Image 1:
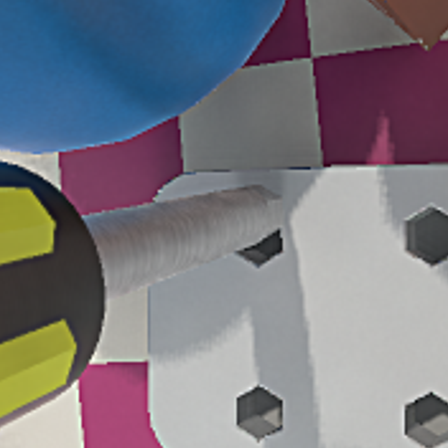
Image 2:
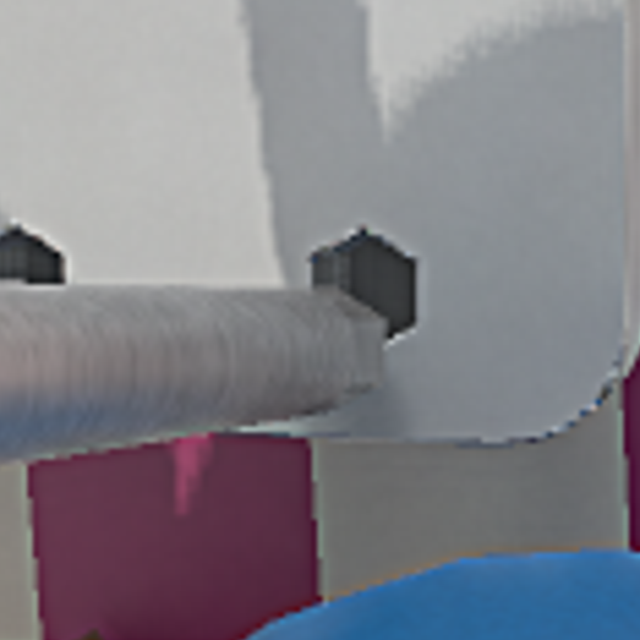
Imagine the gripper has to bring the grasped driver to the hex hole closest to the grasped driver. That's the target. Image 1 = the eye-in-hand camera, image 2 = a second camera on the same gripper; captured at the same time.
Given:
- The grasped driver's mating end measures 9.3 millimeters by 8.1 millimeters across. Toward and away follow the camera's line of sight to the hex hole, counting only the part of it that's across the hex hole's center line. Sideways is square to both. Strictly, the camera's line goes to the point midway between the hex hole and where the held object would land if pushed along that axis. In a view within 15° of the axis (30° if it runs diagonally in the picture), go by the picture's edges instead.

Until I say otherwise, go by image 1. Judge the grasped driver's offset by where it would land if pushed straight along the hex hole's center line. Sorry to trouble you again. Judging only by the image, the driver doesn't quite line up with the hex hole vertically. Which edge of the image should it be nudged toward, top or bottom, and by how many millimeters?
Bottom, 4 mm
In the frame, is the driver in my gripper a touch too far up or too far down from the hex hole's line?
up
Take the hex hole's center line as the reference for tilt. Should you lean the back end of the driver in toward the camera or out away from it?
away
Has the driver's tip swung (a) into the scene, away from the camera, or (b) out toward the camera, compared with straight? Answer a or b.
a
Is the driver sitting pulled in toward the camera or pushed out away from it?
Pulled in toward the camera, 1 mm.
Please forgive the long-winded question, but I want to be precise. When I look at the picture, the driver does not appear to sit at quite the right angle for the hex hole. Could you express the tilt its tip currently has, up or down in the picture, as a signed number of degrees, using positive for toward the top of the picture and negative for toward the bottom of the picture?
+5°
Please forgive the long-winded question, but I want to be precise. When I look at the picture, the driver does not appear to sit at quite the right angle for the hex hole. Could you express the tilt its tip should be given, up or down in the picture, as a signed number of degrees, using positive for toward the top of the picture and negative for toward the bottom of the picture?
-5°
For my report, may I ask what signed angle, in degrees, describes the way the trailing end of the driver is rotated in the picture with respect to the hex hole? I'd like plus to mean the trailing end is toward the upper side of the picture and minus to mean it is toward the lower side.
-5°
